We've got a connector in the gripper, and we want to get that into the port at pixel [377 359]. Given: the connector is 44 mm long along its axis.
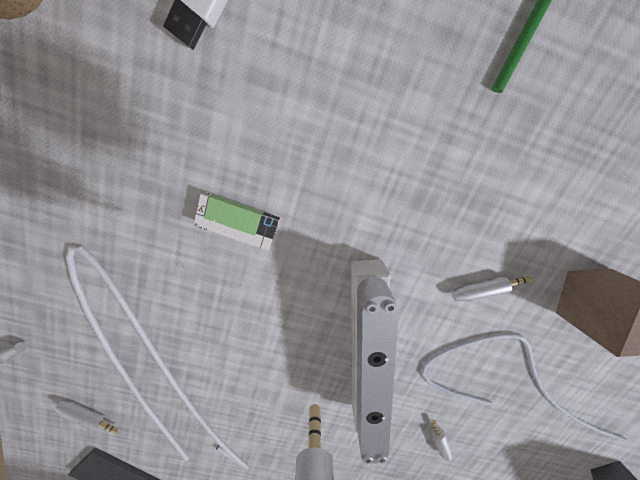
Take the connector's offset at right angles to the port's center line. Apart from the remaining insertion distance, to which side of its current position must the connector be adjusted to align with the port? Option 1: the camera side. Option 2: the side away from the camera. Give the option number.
2
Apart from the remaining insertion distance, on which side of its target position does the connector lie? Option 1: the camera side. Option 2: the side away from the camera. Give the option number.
1
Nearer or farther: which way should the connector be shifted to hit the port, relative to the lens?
Farther
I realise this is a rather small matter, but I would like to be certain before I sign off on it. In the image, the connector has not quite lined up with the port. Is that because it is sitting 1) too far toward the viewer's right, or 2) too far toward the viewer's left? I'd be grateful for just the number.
2
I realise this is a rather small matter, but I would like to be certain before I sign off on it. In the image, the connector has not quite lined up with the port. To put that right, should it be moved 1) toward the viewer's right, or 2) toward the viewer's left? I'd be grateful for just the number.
1
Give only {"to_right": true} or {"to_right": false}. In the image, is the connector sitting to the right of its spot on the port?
{"to_right": false}
